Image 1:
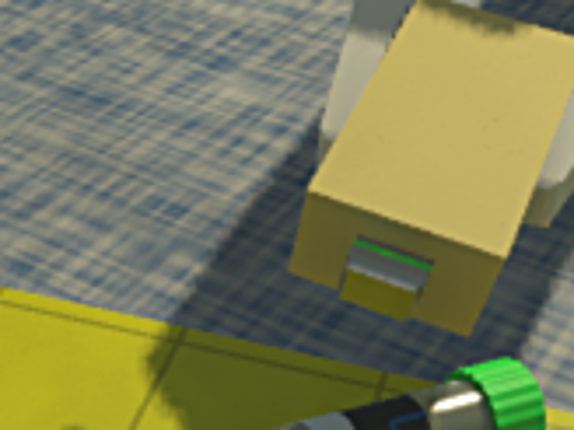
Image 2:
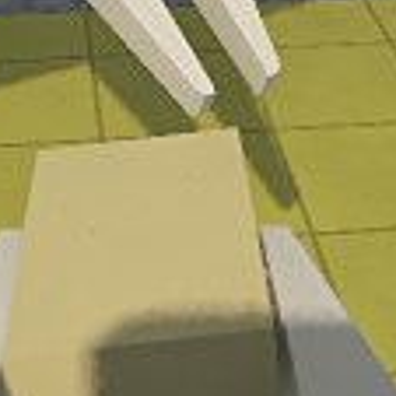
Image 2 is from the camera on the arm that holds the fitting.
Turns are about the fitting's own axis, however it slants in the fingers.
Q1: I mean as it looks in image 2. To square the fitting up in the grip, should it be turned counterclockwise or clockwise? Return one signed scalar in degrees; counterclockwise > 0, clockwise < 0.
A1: -7
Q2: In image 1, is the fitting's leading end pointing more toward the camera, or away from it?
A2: Toward
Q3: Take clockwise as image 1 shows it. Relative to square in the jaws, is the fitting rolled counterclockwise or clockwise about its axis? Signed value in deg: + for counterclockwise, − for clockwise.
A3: -7
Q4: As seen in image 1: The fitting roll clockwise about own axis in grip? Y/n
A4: Yes
